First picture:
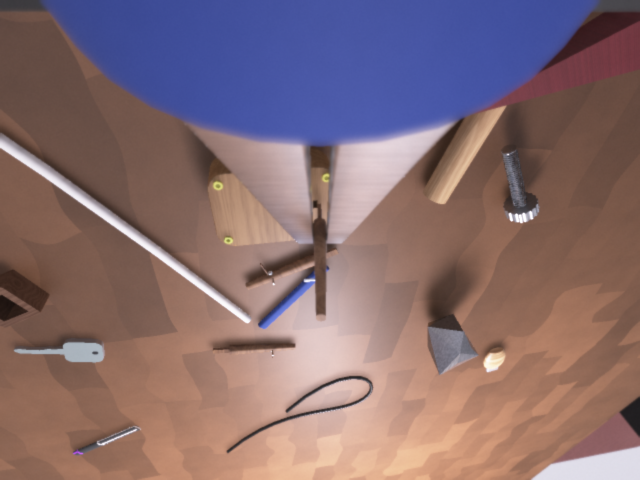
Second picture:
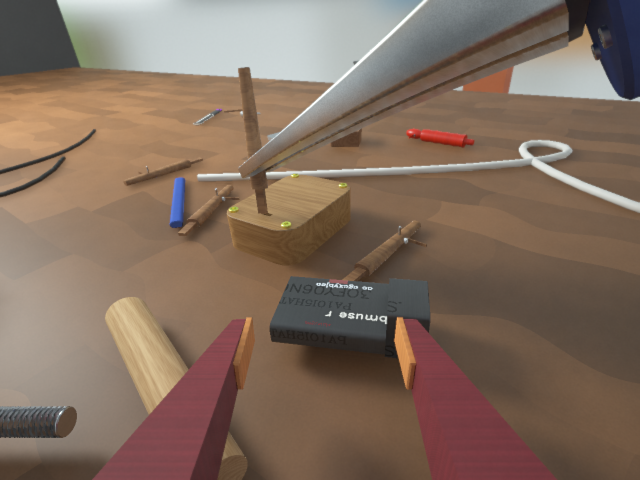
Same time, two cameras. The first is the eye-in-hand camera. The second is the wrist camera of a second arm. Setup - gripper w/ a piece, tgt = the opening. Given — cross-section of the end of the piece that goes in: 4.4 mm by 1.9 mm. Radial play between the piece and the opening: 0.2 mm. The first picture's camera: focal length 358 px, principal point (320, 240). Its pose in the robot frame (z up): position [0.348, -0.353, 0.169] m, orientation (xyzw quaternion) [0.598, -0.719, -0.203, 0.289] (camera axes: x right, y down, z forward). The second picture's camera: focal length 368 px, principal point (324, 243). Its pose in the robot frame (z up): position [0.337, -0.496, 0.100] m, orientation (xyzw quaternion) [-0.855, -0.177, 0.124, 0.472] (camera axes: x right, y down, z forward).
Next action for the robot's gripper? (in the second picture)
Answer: Swing the piece's rear end 12° closer to the camera, pivoting on its tip. Turn it 7° clockwise, as seen from its rear end. Shift the piece 2.1 mm right and 0.8 mm farther from the camera. Then slide it straight in.
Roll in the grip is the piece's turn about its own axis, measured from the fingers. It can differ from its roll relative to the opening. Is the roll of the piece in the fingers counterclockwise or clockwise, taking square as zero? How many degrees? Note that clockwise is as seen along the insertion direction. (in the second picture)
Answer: Hard to tell from this view: probably between 0° and 29° counterclockwise. I'd look again from closer, or from another side.
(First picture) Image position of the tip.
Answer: (319, 206)
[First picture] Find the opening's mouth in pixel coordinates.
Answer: (315, 204)
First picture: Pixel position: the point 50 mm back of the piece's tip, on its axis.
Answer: (320, 288)
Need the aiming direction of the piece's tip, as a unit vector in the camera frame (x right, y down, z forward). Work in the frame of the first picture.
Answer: [-0.01, -0.74, 0.67]
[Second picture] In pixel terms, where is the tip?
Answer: (263, 213)
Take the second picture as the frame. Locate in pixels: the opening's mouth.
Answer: (267, 214)
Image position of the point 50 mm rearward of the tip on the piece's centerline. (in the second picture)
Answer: (248, 103)
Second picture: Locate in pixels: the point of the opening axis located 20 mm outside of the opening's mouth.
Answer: (262, 175)
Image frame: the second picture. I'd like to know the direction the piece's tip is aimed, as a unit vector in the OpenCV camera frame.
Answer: [0.07, 0.94, 0.34]
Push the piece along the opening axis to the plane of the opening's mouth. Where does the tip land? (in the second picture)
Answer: (263, 215)
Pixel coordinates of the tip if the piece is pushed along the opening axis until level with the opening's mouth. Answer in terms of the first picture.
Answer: (319, 205)
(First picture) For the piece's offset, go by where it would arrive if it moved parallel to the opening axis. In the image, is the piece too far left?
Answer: No
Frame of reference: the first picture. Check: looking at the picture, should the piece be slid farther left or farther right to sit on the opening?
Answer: Farther left
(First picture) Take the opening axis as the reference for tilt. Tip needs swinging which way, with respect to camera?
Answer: Away from the camera.
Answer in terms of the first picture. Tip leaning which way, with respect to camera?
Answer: Toward the camera.
